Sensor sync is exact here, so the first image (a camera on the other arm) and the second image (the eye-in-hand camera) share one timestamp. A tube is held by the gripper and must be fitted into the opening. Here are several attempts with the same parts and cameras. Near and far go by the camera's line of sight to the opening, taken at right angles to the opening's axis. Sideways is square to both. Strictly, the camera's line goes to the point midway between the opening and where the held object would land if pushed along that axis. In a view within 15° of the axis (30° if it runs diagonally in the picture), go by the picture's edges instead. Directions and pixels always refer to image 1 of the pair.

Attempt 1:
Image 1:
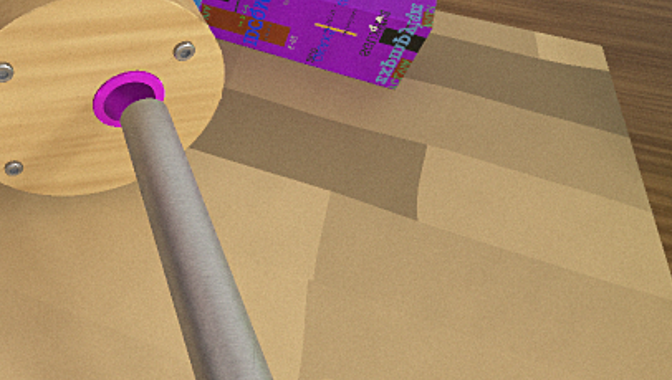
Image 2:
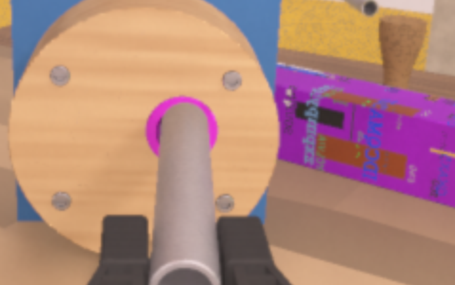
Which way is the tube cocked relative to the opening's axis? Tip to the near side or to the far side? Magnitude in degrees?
2° to the far side
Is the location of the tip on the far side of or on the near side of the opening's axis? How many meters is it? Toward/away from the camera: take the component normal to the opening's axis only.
0.0058 m to the near side
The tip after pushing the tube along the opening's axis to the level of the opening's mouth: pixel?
(131, 84)

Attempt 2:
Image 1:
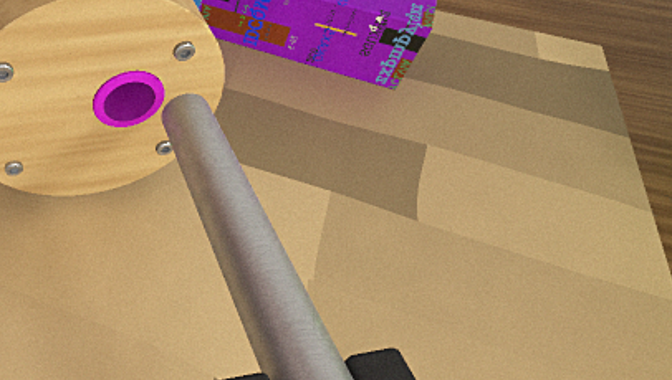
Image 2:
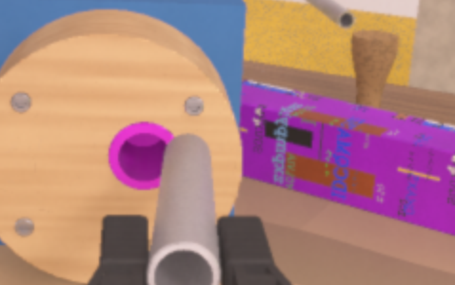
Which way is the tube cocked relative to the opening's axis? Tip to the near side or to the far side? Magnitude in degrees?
9° to the far side
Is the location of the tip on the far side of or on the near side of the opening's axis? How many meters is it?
0.0004 m to the near side
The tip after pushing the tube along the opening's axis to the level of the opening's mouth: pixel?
(171, 83)
